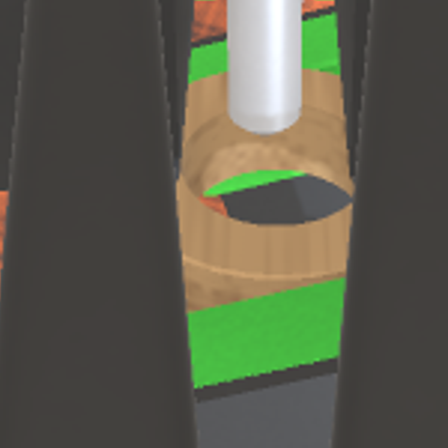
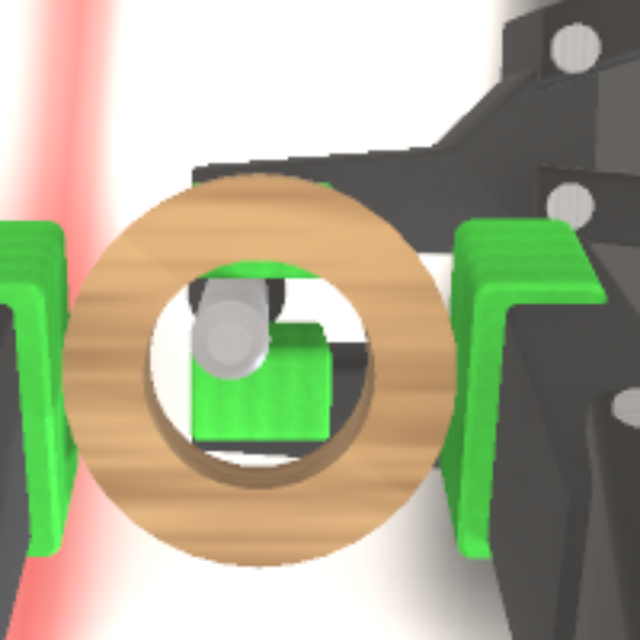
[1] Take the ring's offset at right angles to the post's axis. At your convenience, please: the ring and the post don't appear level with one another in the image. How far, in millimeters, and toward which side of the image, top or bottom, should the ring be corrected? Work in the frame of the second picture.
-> Toward the top, 1.1 mm
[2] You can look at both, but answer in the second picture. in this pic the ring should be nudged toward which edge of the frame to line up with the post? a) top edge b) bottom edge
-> a
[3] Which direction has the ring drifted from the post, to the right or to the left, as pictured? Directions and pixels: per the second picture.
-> It has drifted to the right.
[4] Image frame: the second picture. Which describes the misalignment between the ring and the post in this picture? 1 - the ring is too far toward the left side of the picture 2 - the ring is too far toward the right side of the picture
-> 2
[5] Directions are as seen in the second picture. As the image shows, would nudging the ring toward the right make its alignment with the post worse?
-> Yes
